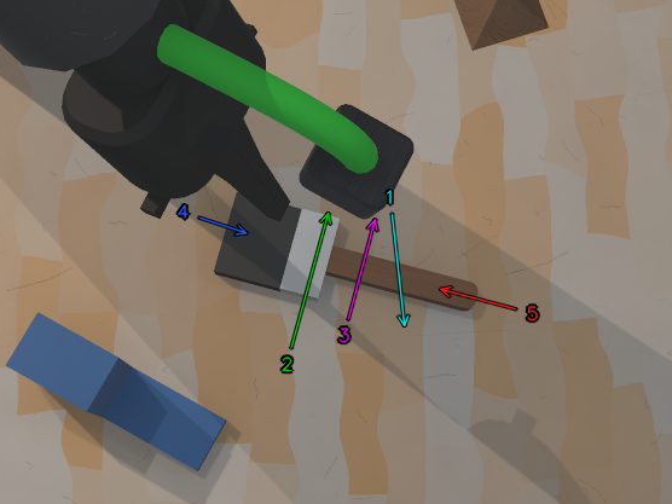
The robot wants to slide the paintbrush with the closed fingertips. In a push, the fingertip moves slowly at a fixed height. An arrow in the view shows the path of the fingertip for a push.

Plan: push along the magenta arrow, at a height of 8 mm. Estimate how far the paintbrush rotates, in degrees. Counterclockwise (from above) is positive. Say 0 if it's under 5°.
36
